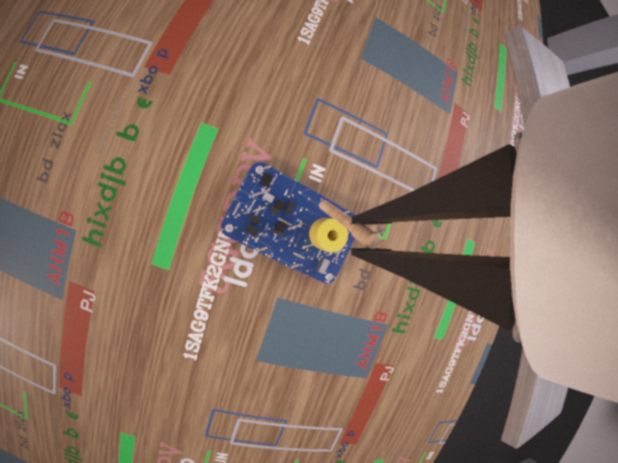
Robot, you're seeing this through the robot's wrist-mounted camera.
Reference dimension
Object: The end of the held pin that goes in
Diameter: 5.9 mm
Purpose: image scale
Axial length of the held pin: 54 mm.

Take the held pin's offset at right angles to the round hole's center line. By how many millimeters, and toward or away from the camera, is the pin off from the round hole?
9.1 mm toward the camera.

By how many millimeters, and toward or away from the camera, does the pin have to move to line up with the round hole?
9.1 mm away from the camera.

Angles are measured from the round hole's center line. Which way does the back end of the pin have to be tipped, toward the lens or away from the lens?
Toward the lens

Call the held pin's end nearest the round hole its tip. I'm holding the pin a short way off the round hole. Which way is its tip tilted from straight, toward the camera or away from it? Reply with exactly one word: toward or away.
toward

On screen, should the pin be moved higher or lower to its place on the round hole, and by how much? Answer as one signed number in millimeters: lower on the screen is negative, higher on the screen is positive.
-18.0 mm

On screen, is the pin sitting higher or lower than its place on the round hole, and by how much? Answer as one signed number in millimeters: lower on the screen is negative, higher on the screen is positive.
+18.0 mm

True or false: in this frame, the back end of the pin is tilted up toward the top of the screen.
False
